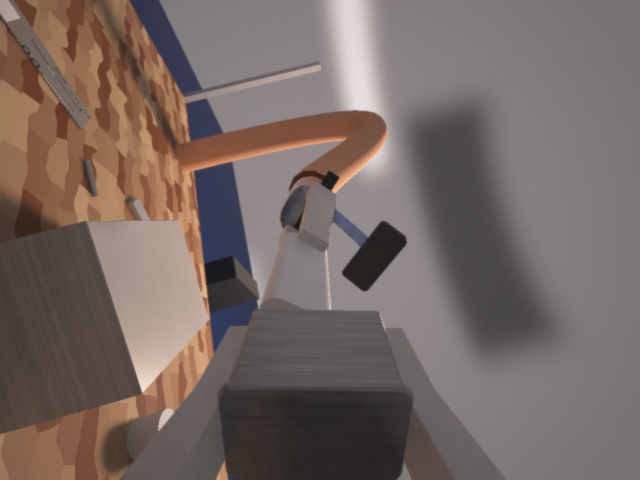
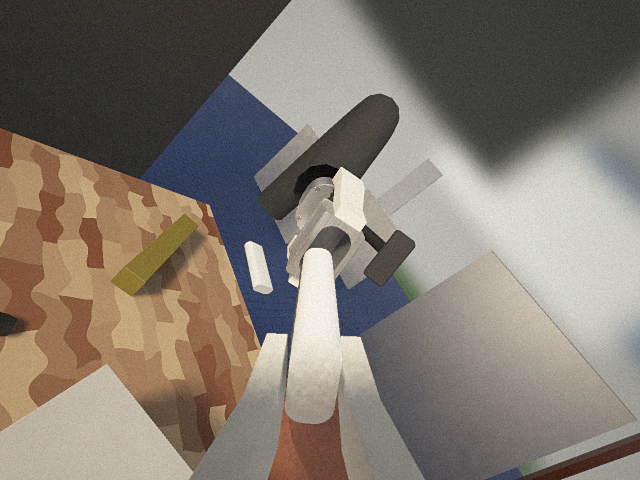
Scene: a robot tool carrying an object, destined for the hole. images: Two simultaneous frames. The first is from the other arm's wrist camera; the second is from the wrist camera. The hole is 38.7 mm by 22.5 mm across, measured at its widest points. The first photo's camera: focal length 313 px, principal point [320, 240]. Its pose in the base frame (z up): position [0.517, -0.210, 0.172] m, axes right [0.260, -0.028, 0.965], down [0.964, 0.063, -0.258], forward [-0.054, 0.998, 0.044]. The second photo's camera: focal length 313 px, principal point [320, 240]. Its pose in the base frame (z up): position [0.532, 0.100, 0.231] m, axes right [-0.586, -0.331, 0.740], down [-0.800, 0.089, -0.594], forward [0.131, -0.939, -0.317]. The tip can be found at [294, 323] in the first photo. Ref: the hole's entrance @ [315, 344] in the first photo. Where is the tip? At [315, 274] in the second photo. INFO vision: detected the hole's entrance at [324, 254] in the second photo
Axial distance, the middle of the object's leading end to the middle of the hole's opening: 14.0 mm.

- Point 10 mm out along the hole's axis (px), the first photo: [316, 328]
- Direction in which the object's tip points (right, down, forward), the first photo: [0.01, 0.33, -0.94]
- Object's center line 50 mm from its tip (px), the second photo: [314, 320]
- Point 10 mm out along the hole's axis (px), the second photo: [325, 260]
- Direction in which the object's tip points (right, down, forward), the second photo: [0.00, -0.31, 0.95]
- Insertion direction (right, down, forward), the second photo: [0.00, -0.31, 0.95]
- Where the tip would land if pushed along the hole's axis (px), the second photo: [316, 265]
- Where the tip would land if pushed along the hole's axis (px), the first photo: [292, 345]
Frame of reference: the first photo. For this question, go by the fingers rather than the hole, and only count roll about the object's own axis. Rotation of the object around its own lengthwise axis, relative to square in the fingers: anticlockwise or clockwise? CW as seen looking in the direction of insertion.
Clockwise
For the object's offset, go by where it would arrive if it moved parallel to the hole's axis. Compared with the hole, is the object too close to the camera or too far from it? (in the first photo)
Too far
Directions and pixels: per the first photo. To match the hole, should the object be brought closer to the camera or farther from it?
Closer
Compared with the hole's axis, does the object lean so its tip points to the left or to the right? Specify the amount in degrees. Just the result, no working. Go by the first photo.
0 deg
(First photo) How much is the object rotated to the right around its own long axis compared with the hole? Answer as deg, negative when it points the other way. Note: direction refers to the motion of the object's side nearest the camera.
27
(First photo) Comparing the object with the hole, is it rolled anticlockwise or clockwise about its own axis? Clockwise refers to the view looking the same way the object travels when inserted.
Anticlockwise
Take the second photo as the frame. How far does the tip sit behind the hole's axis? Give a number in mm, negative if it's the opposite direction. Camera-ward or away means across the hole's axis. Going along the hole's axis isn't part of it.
7
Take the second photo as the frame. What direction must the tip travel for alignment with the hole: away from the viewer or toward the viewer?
Toward
